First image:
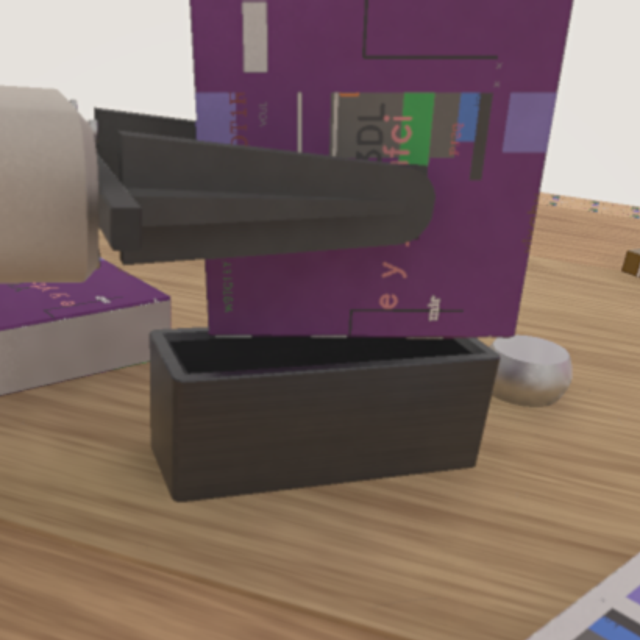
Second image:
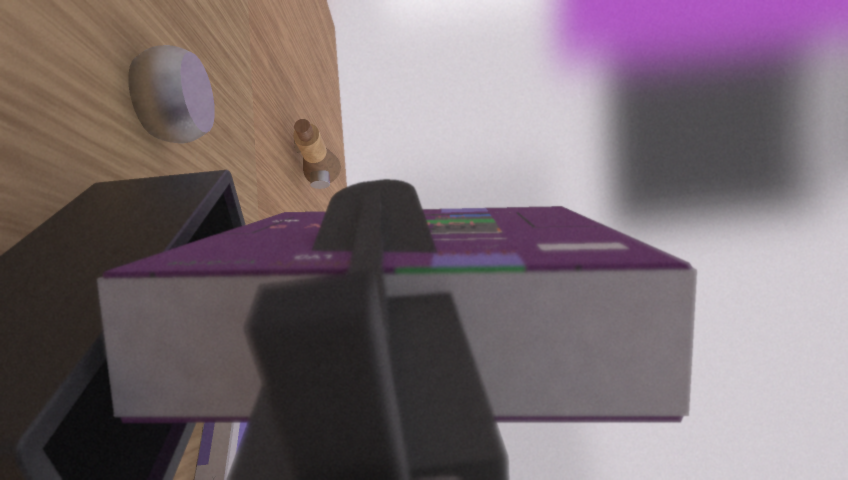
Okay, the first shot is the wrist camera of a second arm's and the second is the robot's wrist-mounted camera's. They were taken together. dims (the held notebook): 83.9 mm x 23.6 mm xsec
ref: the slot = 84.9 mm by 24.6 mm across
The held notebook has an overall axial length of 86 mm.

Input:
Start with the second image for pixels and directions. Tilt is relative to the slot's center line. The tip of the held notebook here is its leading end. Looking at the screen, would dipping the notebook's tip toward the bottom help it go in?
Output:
Yes
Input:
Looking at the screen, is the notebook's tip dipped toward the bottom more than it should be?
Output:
No
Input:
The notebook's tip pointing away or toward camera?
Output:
away
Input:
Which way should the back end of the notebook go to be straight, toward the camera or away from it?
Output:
Away from the camera, by 3°.
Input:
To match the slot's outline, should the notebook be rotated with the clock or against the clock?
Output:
against
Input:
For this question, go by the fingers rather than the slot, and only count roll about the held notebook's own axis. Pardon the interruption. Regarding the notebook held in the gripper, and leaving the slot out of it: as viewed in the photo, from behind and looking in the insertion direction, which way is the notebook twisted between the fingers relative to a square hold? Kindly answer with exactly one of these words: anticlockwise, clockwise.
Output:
clockwise
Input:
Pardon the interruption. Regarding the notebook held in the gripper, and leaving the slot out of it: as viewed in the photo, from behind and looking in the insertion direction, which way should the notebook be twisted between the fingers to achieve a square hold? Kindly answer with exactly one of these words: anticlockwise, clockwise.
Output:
anticlockwise
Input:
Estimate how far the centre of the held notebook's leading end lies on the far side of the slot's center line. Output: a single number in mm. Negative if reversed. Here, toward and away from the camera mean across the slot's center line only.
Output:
7.1
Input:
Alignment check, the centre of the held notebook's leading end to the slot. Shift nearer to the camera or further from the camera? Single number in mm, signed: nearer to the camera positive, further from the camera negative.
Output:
7.1
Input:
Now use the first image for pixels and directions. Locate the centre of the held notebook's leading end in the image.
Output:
(358,320)
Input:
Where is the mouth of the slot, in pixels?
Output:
(326,343)
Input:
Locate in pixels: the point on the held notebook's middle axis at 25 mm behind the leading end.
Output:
(363,234)
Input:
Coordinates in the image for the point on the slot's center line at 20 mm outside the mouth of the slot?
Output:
(334,274)
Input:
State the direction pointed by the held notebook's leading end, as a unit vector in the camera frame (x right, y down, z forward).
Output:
[0.00, 0.82, 0.57]
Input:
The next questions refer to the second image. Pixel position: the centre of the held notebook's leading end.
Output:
(225,282)
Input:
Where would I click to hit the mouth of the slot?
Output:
(191,322)
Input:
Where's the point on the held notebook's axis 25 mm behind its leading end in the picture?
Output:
(333,281)
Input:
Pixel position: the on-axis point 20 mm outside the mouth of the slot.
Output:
(284,313)
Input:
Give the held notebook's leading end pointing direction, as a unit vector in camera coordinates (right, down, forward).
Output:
[-1.00, 0.02, 0.05]
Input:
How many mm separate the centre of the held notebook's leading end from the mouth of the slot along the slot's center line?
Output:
5.2 mm
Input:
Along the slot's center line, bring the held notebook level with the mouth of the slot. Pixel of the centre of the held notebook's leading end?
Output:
(202,284)
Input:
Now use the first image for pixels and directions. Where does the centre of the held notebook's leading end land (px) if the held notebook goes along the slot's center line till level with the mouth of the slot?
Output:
(356,337)
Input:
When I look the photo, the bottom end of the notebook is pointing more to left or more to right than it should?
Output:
right
